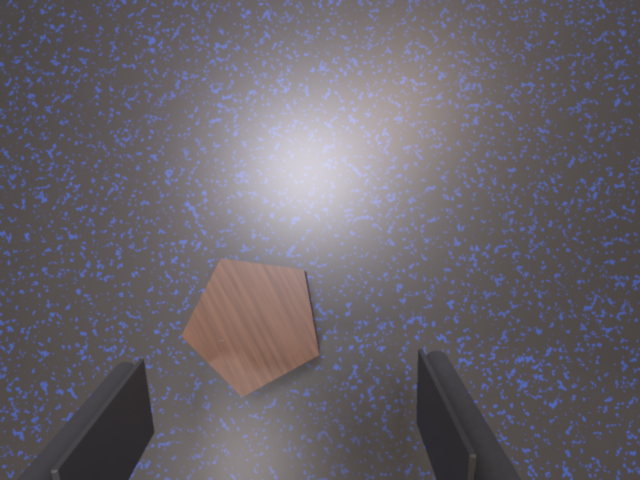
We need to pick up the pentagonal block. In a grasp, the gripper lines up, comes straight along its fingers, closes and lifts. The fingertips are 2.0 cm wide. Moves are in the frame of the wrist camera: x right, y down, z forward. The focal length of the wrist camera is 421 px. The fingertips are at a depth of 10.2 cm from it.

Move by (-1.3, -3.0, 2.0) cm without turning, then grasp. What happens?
The fingers miss it, and close on air.

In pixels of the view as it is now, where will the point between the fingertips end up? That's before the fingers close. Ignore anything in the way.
(243, 261)

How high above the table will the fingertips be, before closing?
3.2 cm

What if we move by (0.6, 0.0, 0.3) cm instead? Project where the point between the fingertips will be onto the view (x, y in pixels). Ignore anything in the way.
(307, 386)

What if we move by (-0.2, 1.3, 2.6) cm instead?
(284, 404)

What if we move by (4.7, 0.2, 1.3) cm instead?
(457, 381)

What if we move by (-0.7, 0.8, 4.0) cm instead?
(274, 373)

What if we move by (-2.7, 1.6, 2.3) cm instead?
(198, 417)

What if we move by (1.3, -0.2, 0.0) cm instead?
(335, 383)

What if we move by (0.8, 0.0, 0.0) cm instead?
(318, 391)
